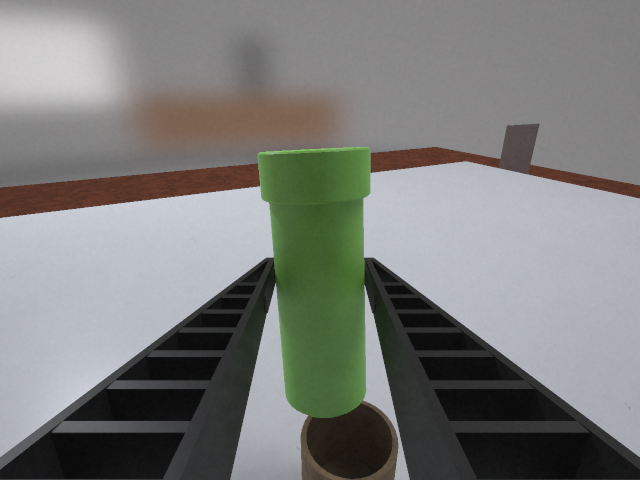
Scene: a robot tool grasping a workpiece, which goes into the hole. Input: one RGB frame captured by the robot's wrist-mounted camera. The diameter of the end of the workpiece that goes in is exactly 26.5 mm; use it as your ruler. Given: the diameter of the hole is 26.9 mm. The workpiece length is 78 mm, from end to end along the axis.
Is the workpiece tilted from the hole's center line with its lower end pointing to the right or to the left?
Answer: Right
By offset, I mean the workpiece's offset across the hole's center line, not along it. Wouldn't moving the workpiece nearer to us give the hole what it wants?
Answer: Yes
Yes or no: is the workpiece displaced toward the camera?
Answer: No
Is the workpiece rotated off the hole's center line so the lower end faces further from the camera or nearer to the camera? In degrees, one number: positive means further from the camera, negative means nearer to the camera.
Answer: -8.1
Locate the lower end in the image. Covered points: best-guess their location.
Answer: (325, 392)
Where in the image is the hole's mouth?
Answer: (349, 435)
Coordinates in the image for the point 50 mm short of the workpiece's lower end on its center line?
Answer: (318, 246)
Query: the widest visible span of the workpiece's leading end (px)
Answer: 68 px
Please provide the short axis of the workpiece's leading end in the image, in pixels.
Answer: 46 px
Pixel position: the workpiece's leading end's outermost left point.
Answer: (292, 392)
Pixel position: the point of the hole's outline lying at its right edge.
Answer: (392, 438)
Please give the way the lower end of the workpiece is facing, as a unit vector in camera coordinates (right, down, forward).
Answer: [0.05, 0.97, 0.26]
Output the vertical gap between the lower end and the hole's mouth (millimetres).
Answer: 8 mm
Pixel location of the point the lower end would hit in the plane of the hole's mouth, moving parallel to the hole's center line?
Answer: (325, 411)
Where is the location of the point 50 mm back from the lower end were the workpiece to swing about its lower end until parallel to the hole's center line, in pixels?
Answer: (327, 255)
